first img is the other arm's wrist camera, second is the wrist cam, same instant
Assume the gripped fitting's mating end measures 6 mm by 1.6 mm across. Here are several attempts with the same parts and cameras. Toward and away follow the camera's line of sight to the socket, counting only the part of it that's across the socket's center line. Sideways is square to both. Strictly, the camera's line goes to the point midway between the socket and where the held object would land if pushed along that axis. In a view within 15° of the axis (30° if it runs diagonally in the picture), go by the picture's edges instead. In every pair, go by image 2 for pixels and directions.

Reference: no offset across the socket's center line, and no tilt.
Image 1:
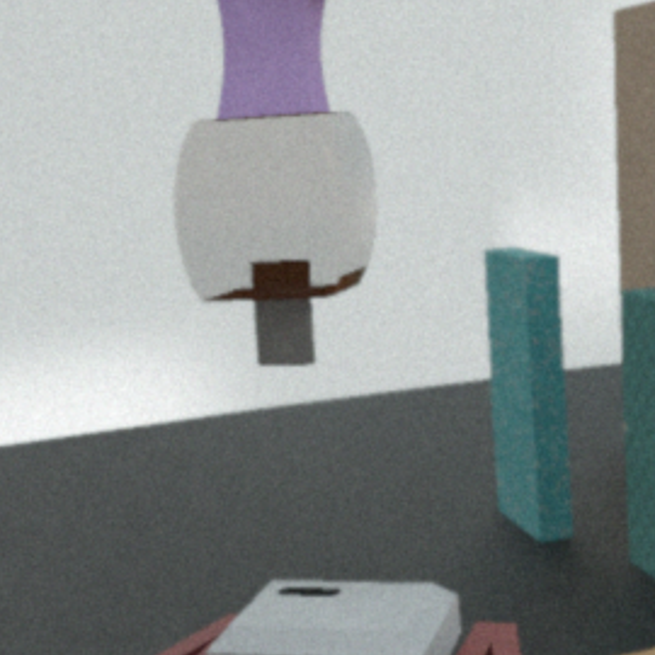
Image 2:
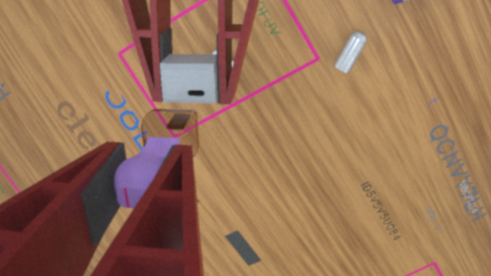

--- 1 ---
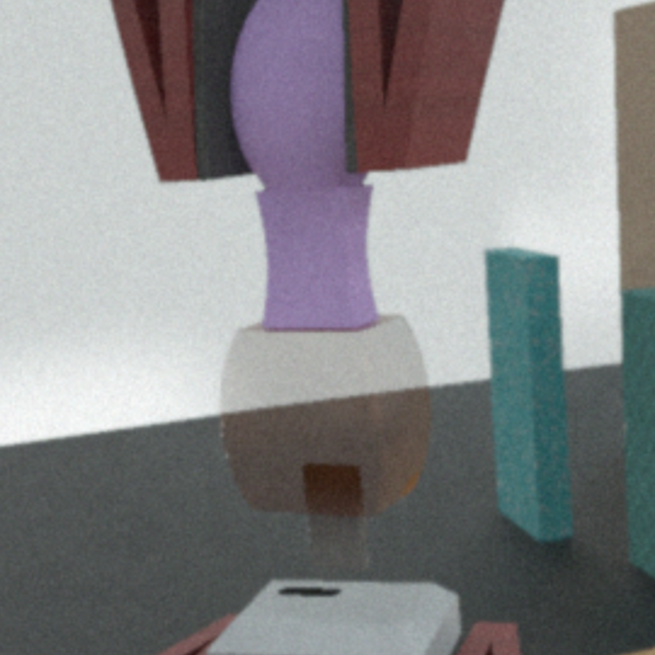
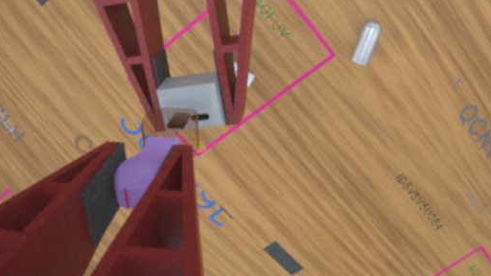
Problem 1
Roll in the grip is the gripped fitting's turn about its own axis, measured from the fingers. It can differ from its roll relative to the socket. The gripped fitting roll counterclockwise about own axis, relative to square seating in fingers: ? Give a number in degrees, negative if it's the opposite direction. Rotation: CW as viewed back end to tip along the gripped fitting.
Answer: 0.0

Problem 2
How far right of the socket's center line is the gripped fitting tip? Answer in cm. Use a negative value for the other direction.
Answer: -0.58

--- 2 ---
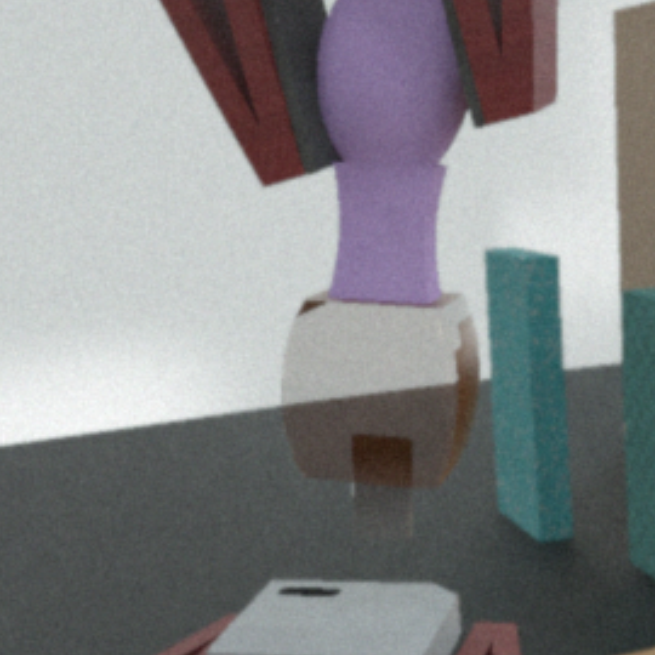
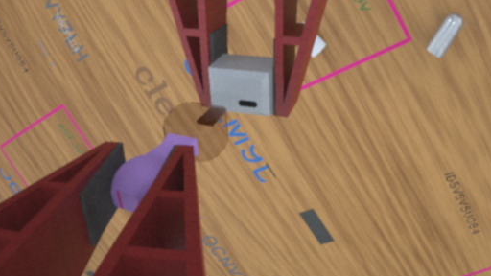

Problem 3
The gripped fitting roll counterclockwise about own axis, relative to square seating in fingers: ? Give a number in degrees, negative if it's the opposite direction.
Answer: 0.6

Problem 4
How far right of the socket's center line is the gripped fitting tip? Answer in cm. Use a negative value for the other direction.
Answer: -0.65

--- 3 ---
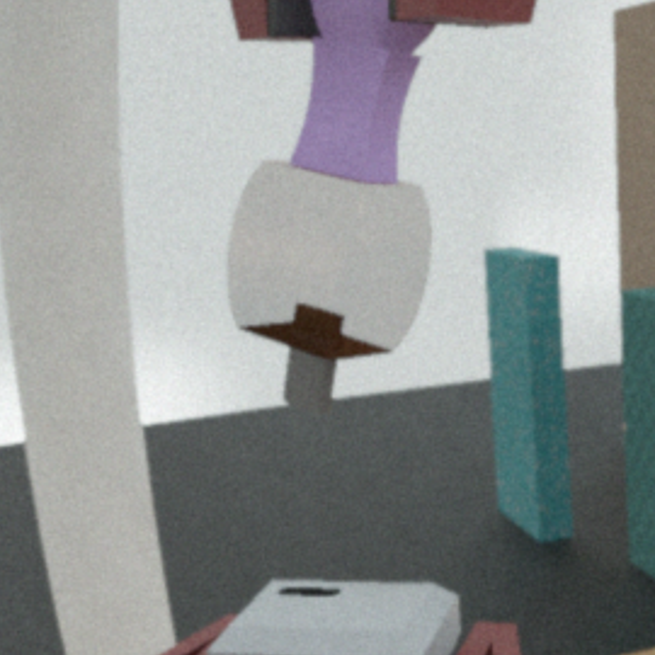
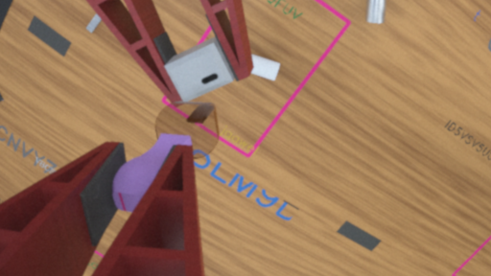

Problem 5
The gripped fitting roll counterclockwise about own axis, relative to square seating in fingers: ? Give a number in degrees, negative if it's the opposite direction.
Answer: 3.9

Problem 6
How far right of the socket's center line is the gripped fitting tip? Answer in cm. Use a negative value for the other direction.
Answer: 0.38

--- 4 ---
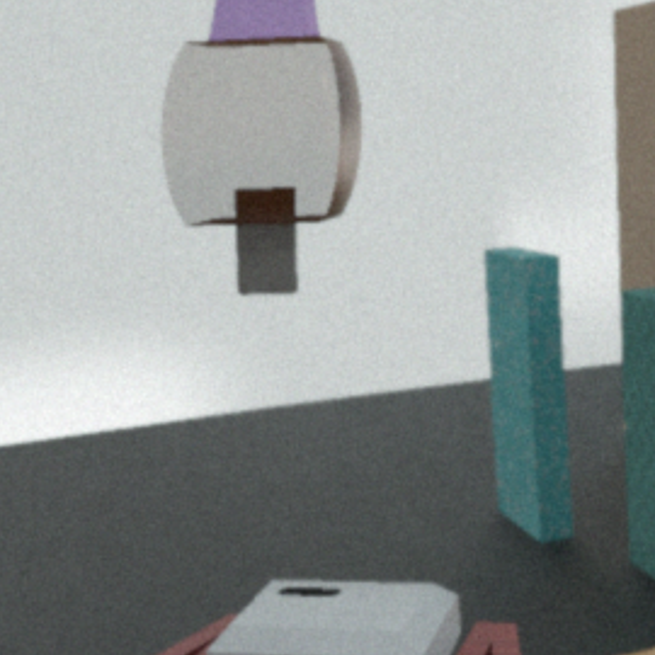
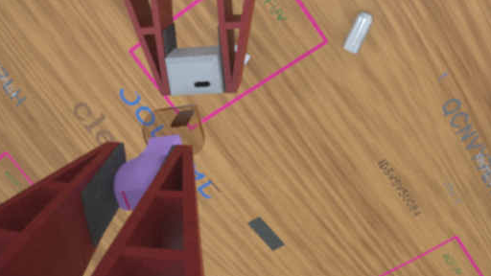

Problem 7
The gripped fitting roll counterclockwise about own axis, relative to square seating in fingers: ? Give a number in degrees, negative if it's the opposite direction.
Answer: 10.4

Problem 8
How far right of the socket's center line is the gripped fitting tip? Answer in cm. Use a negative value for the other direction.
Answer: 0.02
